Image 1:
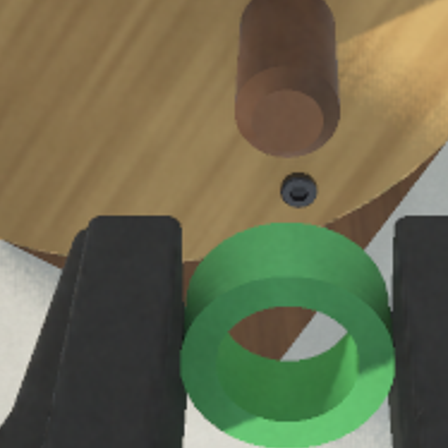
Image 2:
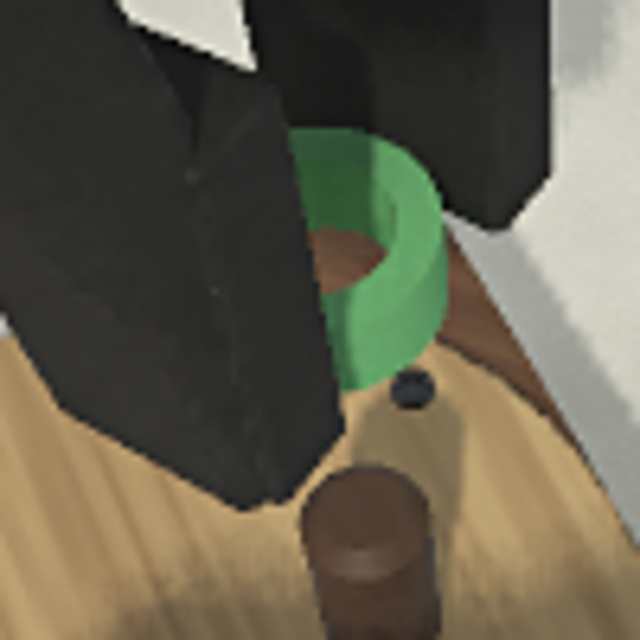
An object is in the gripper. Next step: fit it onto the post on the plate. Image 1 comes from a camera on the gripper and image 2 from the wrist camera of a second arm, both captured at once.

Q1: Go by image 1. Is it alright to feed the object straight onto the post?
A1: Yes. It's lined up and straight, so slide it straight on.
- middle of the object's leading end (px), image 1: [287, 305]
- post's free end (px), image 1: [287, 121]
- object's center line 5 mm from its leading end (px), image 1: [287, 340]
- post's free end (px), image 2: [362, 510]
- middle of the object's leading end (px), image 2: [321, 294]
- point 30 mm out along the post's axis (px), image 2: [325, 318]
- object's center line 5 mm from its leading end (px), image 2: [313, 254]
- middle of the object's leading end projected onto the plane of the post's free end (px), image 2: [362, 510]
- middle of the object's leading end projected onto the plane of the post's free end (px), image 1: [287, 121]
